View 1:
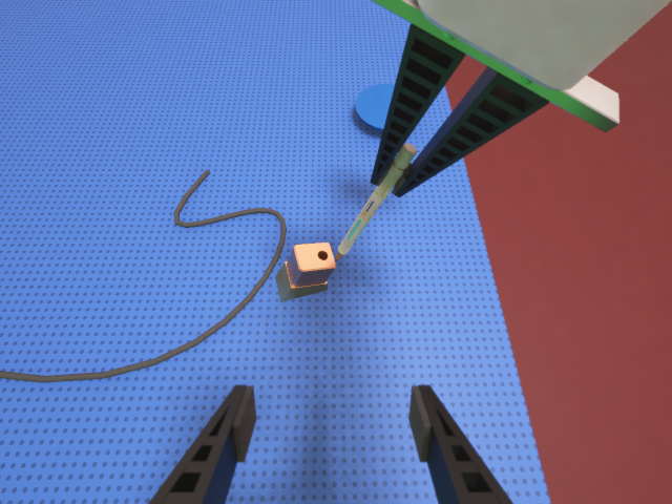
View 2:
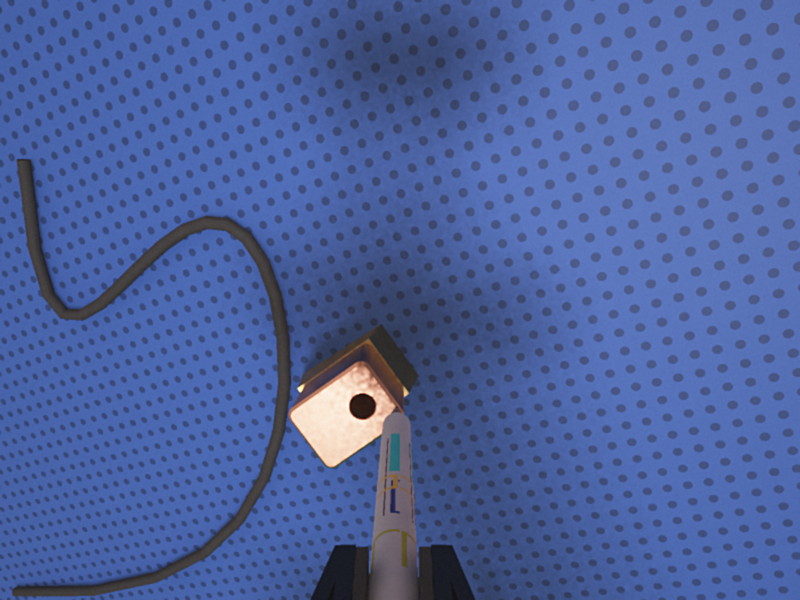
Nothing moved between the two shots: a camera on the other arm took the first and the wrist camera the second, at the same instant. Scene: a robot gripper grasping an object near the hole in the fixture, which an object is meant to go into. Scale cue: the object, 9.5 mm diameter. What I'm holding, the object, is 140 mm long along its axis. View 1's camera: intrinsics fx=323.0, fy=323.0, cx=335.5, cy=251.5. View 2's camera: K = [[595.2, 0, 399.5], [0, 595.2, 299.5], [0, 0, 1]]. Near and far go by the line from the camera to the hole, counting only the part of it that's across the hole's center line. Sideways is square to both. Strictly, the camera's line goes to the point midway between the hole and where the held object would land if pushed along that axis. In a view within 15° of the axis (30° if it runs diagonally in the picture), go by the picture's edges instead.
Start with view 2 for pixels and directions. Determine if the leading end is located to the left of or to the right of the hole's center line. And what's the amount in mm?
Right, 12.9 mm
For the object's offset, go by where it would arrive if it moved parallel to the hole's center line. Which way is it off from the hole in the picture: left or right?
Right
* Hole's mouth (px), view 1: [322, 255]
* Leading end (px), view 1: [335, 261]
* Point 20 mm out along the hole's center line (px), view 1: [329, 244]
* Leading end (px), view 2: [396, 407]
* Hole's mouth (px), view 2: [362, 406]
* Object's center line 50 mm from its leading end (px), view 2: [395, 458]
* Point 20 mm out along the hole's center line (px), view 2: [358, 424]
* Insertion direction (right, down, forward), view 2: [0.00, -0.13, 0.99]
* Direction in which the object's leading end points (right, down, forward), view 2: [0.00, -0.13, 0.99]
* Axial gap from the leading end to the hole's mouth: 0.2 mm
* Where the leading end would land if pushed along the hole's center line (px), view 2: [396, 406]
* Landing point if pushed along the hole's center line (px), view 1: [335, 261]
